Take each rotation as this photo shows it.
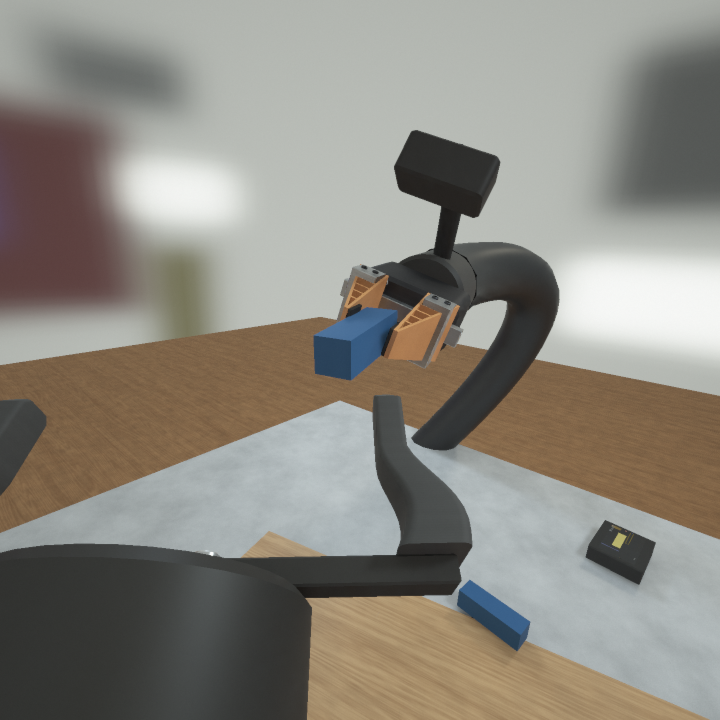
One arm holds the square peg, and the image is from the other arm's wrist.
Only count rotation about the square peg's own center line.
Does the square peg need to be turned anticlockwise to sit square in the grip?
no

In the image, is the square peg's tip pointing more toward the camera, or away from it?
toward
